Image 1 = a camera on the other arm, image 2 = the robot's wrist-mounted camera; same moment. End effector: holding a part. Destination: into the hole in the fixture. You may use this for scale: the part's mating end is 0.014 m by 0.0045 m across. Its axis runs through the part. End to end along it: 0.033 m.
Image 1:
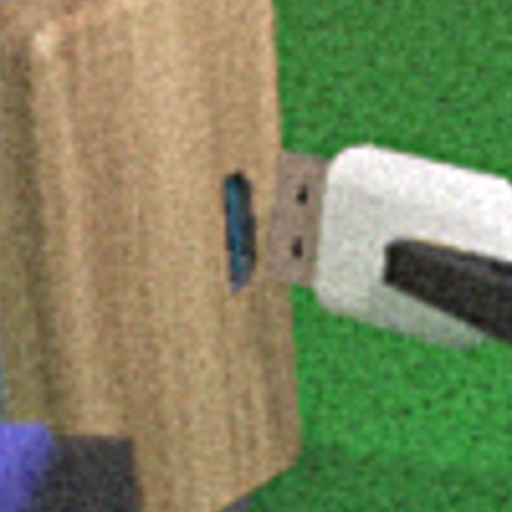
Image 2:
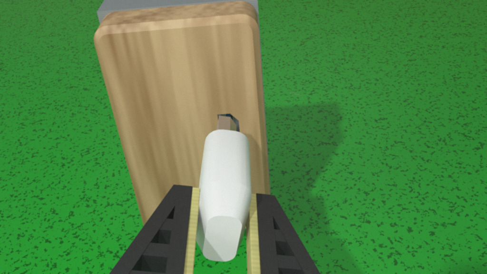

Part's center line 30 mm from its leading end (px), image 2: (222, 226)
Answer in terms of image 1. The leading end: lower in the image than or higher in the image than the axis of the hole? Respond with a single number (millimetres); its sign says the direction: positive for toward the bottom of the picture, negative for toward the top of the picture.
-3.5
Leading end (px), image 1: (283, 210)
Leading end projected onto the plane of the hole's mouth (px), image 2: (224, 123)
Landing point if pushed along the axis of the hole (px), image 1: (232, 196)
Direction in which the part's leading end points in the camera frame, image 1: [-0.87, -0.13, 0.48]
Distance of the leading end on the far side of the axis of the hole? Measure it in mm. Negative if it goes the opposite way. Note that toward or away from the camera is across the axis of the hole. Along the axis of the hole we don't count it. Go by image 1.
-3.1
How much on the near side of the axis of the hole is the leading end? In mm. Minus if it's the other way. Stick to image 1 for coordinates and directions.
3.1
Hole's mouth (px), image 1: (240, 229)
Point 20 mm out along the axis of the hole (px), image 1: (377, 269)
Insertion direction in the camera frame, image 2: [-0.02, -0.56, 0.83]
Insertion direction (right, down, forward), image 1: [-0.87, -0.13, 0.48]
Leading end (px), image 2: (224, 140)
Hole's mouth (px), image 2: (230, 137)
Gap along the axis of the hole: 7.6 mm
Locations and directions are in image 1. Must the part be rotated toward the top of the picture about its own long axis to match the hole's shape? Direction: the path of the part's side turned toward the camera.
No
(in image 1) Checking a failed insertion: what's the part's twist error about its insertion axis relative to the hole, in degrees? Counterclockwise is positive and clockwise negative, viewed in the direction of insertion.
-14°
